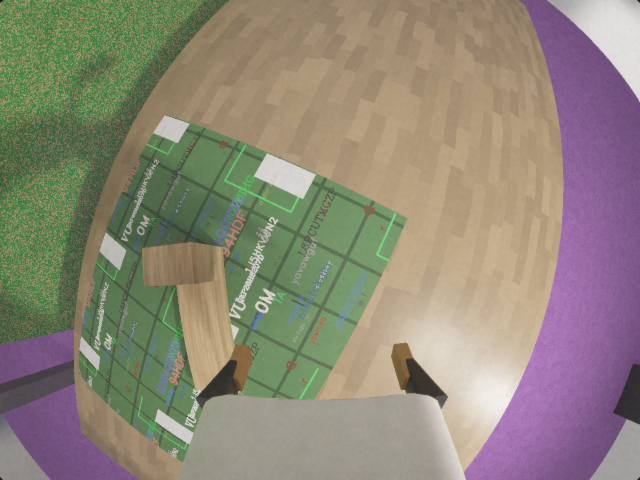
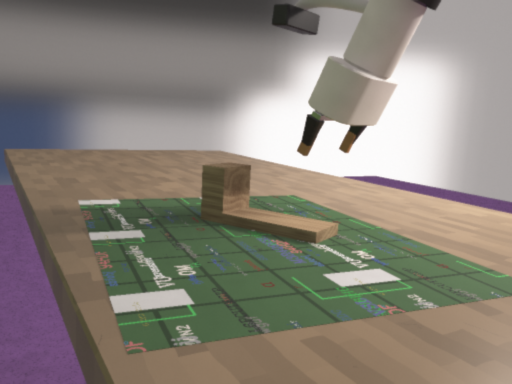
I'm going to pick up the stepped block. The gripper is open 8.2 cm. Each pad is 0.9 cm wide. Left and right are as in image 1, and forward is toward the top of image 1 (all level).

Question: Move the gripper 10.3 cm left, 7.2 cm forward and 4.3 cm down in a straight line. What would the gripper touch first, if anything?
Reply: The stepped block
